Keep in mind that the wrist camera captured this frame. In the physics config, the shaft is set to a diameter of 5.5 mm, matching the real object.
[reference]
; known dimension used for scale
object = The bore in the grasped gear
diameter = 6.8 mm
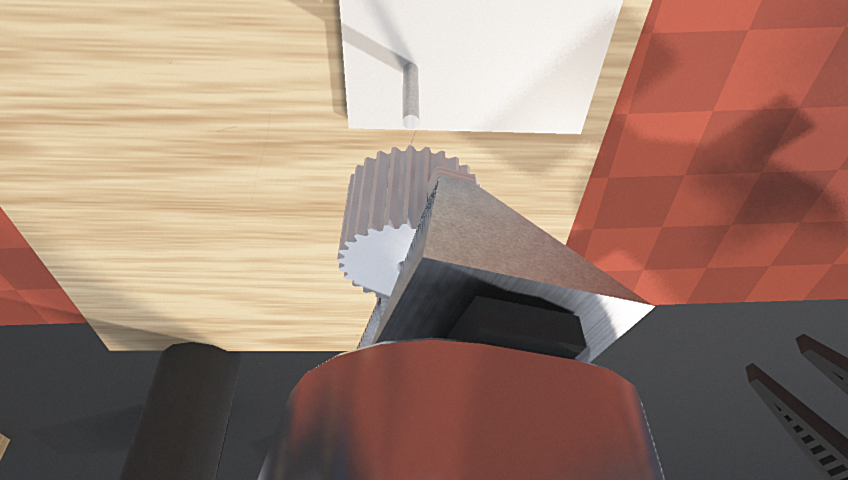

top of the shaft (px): (411, 122)
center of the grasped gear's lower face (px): (414, 192)
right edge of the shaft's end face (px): (419, 122)
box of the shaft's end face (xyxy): [402, 115, 419, 129]
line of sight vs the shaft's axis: 36.2°
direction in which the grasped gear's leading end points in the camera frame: [0.04, -0.82, 0.58]
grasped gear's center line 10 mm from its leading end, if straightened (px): (415, 219)
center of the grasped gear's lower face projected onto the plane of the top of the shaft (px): (413, 115)
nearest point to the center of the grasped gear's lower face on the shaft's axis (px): (411, 200)
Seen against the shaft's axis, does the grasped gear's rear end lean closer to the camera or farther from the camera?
farther
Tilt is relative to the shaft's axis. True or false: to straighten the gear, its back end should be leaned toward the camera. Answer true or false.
true
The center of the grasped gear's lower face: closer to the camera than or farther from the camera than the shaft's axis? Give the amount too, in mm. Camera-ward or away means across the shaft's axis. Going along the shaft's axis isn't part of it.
2.7 mm closer
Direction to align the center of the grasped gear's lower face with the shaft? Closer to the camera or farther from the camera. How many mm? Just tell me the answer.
2.7 mm farther
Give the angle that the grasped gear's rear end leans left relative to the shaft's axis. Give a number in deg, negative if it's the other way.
3.2
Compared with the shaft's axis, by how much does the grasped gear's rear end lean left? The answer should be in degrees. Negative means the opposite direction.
3.2
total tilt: 7.2°
